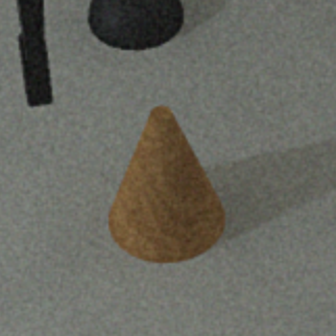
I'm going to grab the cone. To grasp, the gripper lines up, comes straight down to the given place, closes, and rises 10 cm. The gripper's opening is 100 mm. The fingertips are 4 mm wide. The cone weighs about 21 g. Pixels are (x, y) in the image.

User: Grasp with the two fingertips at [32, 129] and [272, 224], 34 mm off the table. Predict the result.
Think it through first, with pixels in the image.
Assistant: Way in: clear.
The fingers overlap it by 6 mm from their tips.
They only catch its edge, so the first finger pushes it aside.
Answer: A finger catches its edge, and pushes it aside.
